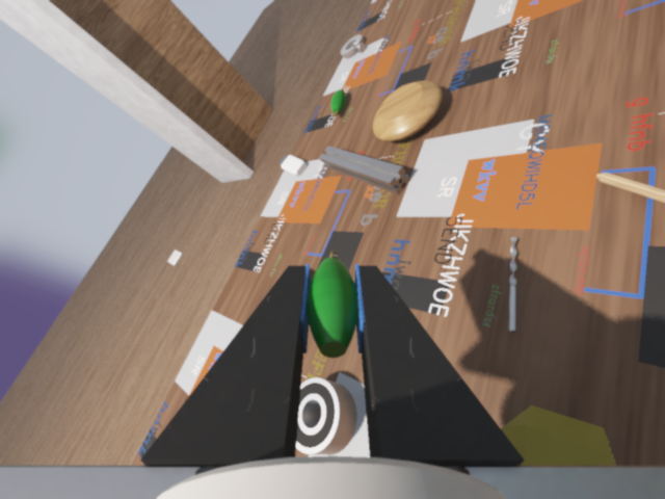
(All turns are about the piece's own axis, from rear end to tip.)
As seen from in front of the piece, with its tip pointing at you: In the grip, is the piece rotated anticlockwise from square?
yes

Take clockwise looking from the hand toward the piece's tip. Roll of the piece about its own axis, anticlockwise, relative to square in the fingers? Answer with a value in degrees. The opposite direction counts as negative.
-18

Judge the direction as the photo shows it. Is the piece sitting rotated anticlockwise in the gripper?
no

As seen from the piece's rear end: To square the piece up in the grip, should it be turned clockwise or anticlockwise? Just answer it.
anticlockwise
